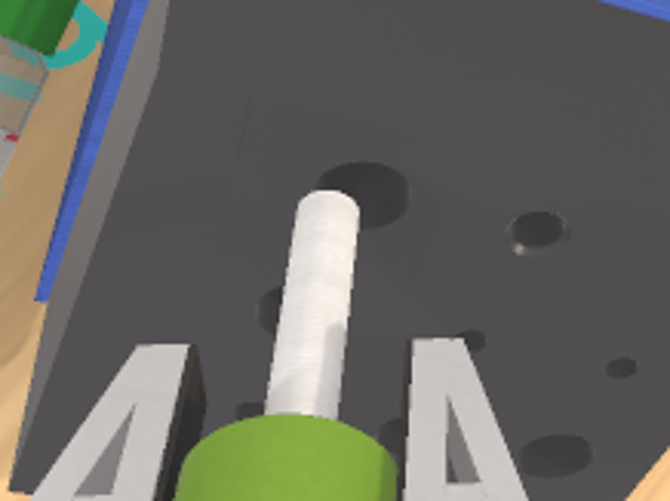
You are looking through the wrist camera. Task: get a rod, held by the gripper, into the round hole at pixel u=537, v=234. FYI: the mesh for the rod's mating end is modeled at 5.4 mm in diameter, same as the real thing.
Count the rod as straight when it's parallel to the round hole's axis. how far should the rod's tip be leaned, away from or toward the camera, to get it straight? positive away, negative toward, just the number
-6°
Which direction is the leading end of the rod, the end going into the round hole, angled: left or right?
right
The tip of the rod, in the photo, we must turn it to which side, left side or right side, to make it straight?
left
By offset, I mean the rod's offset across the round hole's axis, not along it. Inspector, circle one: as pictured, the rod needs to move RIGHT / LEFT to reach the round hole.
Right
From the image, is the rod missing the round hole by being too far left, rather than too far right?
Yes
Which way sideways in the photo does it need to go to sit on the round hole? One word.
right
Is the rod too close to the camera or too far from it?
Too close
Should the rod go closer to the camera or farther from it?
Farther
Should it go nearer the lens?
No
